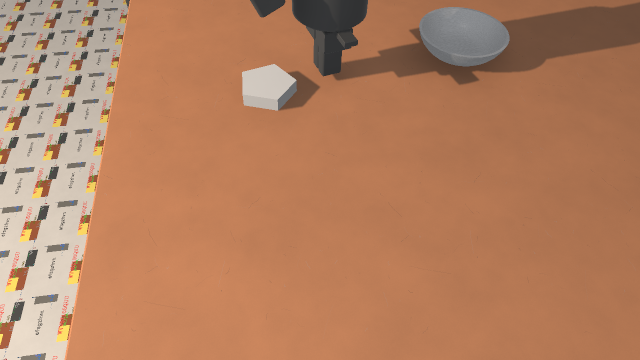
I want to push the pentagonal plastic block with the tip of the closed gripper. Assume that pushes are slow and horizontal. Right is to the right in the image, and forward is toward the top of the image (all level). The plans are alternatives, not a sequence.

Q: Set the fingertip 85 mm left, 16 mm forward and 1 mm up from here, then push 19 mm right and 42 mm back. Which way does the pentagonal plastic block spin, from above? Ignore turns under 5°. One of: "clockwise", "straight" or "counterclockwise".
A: straight

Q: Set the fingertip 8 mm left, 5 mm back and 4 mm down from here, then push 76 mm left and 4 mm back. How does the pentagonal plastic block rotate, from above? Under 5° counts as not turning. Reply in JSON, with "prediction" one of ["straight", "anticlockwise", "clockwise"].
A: {"prediction": "anticlockwise"}

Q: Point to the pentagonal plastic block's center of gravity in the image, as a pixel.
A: (267, 87)

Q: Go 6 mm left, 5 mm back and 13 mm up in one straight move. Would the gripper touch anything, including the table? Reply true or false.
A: false

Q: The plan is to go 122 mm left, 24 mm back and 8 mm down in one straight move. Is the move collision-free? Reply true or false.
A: false

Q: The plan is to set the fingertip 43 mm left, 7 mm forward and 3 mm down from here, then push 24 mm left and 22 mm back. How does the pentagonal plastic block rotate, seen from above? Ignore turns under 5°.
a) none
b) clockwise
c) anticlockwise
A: c

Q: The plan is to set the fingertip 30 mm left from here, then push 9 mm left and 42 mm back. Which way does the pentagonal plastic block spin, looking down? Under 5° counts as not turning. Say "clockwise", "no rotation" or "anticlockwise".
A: clockwise
